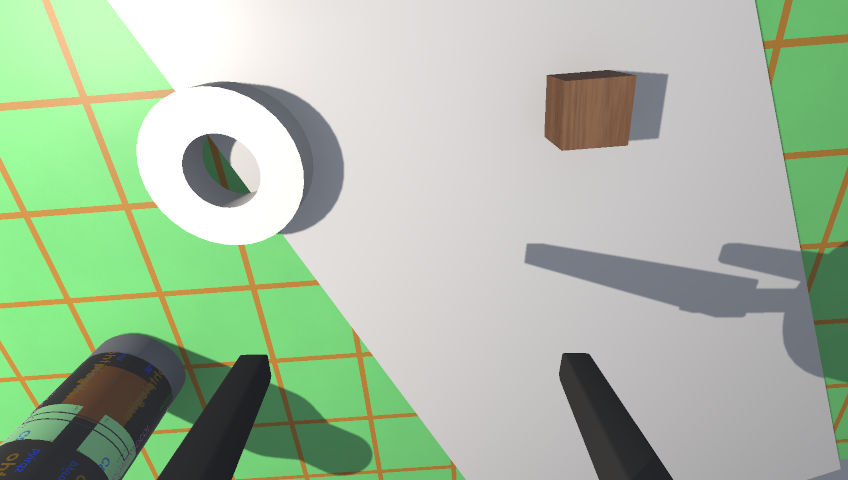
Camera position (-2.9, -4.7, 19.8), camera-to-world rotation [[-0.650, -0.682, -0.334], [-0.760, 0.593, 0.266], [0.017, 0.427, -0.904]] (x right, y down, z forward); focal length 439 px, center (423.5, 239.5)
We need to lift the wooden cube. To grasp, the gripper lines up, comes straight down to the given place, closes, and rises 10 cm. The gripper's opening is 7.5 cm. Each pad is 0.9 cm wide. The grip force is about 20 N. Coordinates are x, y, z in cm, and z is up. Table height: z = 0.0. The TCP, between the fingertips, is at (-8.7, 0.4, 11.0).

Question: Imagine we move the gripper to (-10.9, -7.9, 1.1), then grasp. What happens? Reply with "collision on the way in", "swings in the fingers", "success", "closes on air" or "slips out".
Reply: success

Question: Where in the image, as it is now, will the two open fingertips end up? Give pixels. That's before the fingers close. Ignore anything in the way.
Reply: (508, 135) and (681, 136)

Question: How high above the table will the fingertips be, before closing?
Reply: 1.1 cm
